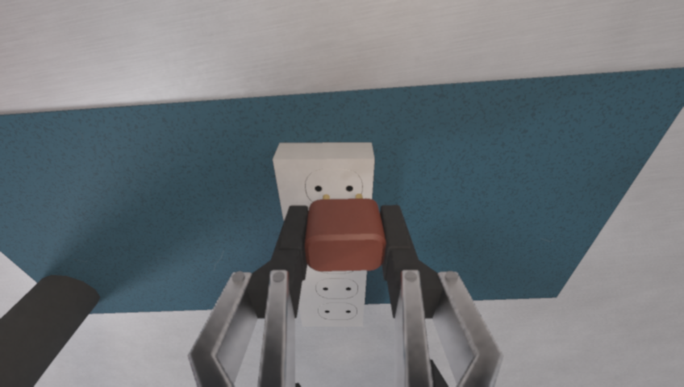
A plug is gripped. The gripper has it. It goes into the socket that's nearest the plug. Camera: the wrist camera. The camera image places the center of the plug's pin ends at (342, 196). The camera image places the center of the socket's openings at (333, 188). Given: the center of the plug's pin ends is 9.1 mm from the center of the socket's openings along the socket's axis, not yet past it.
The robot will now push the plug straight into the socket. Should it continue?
Not yet. Shift the plug 5.3 mm to the left and 1.2 mm further from the camera. Then push it straight in.
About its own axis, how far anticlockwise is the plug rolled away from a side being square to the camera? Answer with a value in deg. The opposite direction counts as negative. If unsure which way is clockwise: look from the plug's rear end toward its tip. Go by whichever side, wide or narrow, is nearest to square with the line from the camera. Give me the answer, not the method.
-2
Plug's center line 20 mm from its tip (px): (343, 218)
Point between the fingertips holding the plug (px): (344, 221)
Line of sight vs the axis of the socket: 35 degrees
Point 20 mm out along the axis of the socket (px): (332, 209)
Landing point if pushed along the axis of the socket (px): (342, 187)
